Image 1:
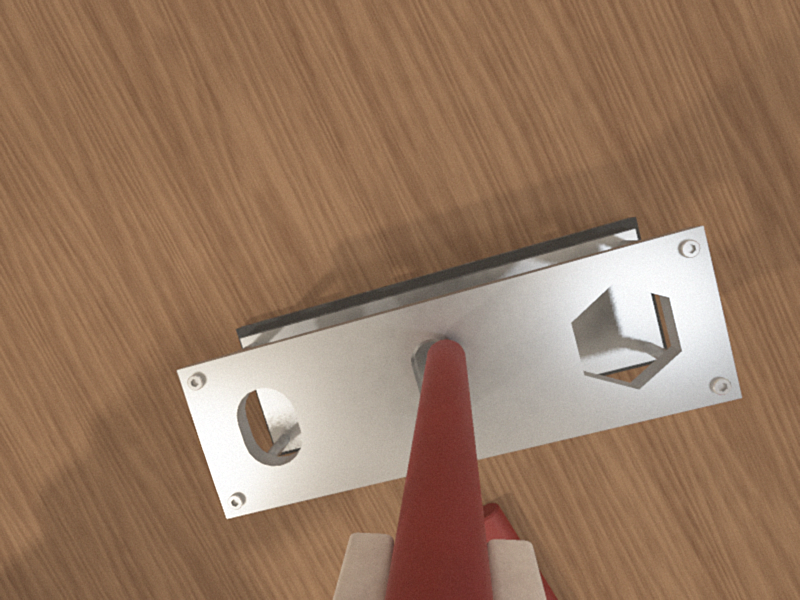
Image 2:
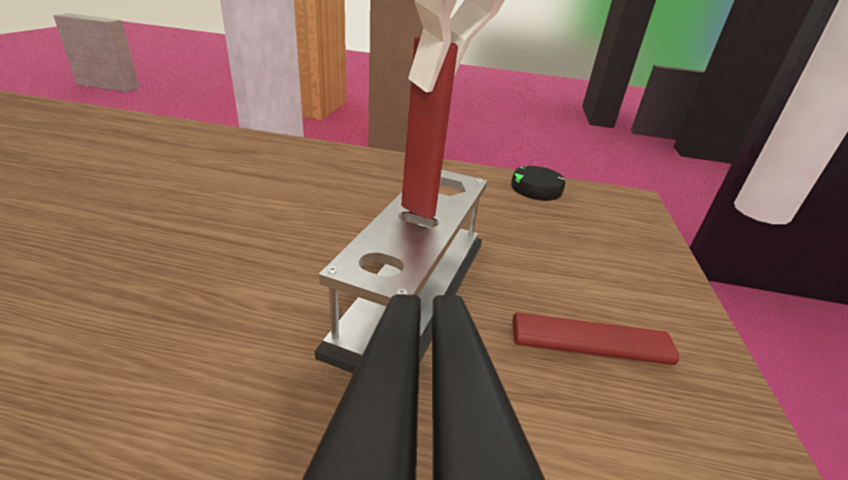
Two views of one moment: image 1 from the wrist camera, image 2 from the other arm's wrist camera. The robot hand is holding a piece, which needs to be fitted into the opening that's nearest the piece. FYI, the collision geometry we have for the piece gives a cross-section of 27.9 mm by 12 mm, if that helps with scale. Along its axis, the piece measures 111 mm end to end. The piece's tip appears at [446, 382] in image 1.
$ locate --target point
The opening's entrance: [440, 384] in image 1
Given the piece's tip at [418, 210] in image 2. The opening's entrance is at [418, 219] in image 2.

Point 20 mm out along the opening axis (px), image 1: [439, 404]
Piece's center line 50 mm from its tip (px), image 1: [444, 456]
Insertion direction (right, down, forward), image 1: [0.08, -0.12, 0.99]
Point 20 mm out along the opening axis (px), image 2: [420, 193]
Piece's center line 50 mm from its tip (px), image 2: [425, 143]
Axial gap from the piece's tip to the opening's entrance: 5.5 mm
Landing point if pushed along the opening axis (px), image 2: [417, 217]
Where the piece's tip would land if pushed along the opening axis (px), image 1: [445, 377]

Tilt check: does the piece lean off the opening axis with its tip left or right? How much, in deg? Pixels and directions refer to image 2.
Left, 1°

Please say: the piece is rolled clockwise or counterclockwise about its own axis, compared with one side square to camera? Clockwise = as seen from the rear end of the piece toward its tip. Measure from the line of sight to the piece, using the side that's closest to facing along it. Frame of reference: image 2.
Clockwise

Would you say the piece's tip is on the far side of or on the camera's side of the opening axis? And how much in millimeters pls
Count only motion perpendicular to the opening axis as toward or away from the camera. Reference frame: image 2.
Far side, 2.8 mm

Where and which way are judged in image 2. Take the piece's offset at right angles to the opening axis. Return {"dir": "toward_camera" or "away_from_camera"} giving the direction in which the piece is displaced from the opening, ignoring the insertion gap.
{"dir": "away_from_camera"}

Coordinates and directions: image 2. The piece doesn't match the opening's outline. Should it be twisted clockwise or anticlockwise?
anticlockwise

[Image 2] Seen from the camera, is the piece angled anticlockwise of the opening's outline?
No

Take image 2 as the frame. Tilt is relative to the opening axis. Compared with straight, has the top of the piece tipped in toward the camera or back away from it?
It has tipped 2 degrees in toward the camera.

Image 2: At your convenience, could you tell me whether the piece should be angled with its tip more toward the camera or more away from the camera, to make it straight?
Toward
